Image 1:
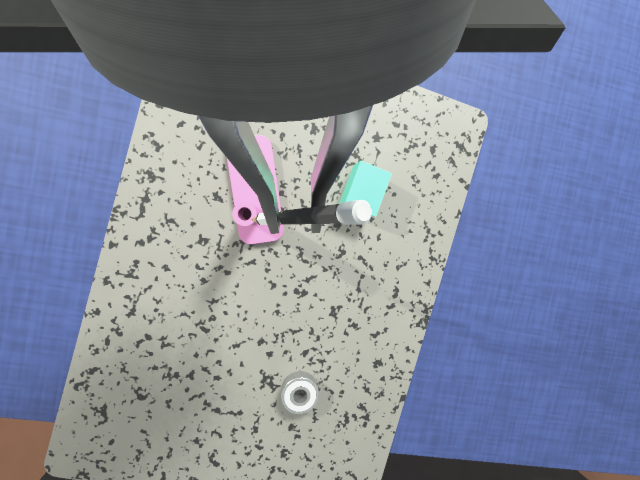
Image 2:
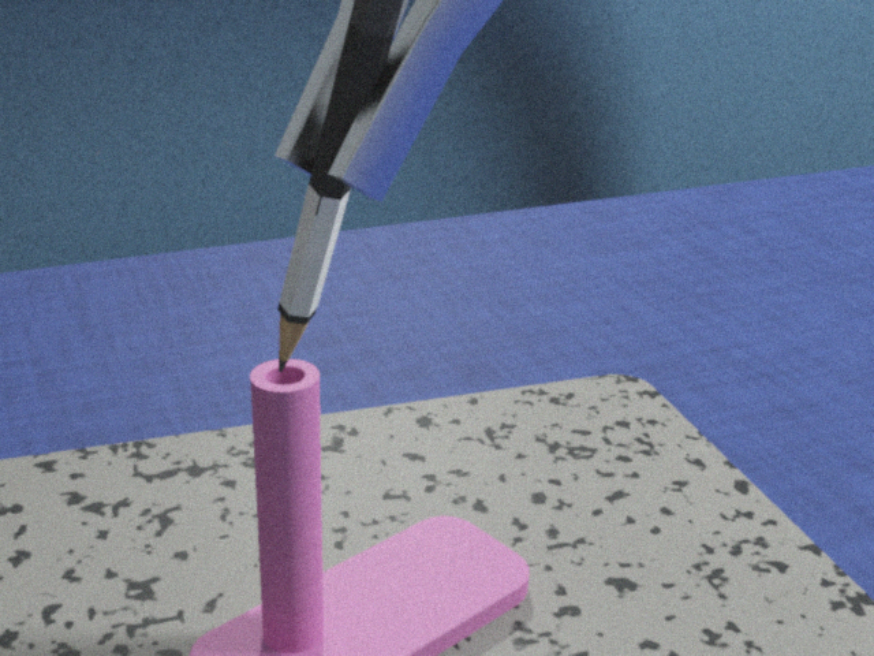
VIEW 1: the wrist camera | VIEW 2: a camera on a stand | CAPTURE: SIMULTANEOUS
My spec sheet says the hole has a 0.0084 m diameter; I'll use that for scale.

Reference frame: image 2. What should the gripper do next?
Tilt the gripped pencil's rear end 12° left and 19° to the far side, pivoting on its leading end. Move the gripped pencil 0.9 mm right and 5.8 mm to the far side. Then guide it straight in.
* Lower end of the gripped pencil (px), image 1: (252, 219)
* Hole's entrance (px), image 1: (244, 214)
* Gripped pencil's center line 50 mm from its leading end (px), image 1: (285, 217)
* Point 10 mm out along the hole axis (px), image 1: (242, 214)
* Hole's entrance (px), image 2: (284, 375)
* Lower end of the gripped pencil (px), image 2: (280, 371)
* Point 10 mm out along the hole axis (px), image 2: (283, 333)
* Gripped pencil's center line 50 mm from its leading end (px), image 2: (330, 183)
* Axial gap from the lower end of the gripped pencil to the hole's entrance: 4.1 mm
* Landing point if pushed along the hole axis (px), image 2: (281, 388)
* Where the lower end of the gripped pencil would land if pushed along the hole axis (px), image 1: (252, 219)
